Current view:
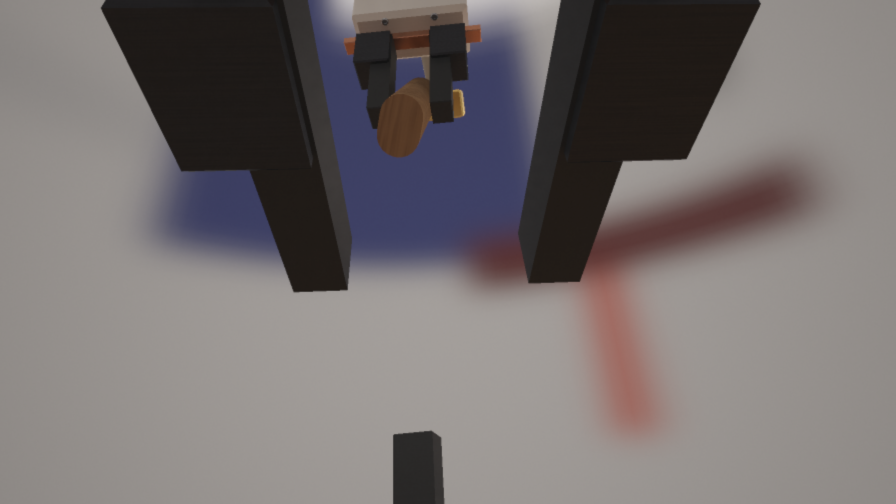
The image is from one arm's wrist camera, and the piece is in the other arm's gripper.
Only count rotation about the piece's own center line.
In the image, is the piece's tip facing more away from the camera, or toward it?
toward
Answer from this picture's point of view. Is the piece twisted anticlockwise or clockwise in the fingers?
clockwise
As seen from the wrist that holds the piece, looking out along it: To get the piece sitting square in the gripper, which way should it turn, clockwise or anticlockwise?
clockwise
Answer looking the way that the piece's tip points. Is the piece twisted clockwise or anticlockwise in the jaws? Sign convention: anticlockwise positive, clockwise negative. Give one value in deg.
17
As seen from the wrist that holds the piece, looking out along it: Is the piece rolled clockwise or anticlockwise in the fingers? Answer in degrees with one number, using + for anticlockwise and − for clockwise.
17
